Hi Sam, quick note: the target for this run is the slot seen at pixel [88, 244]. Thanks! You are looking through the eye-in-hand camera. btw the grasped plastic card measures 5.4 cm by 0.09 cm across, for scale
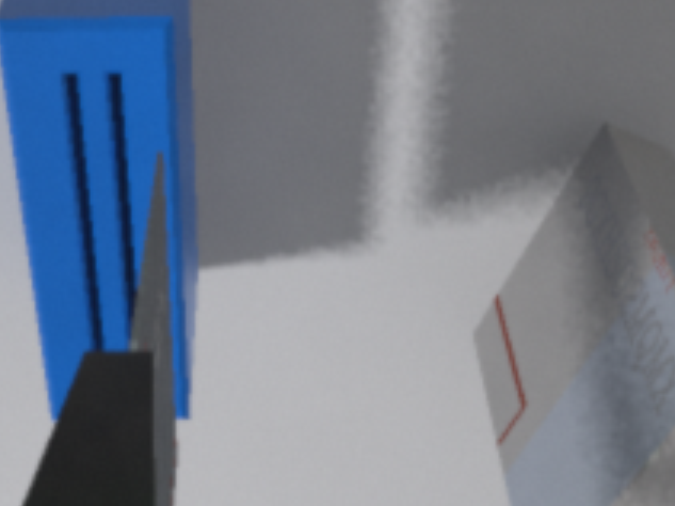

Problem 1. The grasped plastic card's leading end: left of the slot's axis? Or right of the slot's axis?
right
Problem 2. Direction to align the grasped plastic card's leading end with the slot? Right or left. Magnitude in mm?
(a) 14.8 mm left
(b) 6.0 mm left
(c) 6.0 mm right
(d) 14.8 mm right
a
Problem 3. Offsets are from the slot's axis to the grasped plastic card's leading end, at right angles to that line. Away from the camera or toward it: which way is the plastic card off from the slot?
away
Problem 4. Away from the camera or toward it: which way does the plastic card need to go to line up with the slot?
toward
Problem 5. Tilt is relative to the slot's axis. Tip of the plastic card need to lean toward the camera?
Yes
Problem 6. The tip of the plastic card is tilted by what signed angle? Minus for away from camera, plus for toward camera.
-3°
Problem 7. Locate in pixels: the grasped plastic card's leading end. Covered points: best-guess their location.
(168, 319)
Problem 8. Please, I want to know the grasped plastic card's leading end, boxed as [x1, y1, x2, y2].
[158, 161, 177, 450]
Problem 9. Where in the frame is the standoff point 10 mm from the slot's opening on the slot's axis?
(82, 275)
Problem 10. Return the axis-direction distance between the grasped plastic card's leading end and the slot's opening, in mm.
13.7 mm
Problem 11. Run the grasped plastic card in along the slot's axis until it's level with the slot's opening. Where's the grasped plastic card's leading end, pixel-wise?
(172, 275)
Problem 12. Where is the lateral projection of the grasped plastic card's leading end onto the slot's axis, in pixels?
(80, 287)
